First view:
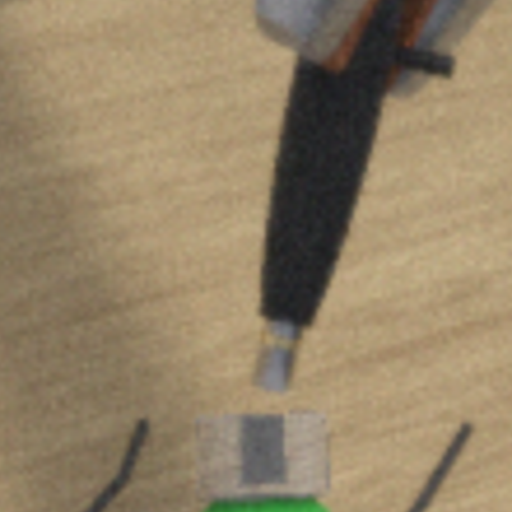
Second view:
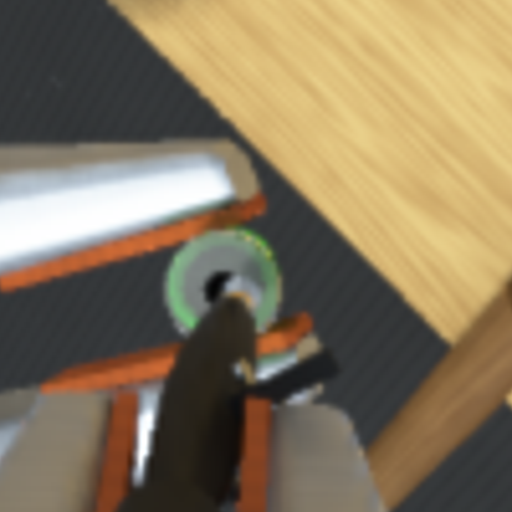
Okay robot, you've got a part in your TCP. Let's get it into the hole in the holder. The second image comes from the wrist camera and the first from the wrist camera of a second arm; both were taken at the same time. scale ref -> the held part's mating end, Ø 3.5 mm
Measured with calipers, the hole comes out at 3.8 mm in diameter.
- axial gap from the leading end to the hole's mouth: 0.002 m
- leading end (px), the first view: [270, 386]
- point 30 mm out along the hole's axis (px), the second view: [215, 313]
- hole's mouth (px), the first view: [261, 414]
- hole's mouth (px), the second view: [222, 290]
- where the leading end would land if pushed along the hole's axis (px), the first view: [271, 414]
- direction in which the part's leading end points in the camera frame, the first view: [-0.22, 0.96, 0.15]
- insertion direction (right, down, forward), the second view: [0.00, 0.02, 1.00]
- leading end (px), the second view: [240, 293]
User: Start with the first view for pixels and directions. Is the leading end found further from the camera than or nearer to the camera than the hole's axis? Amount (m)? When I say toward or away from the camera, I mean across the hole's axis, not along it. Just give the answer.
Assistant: further, 0.002 m
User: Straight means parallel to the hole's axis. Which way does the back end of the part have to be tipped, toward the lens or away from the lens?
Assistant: Away from the lens
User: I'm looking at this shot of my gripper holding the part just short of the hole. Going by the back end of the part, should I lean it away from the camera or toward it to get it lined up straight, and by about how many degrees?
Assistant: Away from the camera, 13.3°
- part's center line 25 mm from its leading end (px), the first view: [335, 101]
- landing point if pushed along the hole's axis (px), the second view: [241, 292]
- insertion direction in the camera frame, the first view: [0.04, 1.00, -0.07]
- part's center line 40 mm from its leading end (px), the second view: [178, 499]
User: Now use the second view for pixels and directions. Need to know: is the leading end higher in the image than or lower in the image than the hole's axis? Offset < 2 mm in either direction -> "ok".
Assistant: ok
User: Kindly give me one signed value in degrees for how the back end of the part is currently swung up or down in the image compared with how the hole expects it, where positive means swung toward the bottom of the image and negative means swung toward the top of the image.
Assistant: +18.5°
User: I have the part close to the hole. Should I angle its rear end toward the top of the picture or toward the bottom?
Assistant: Top
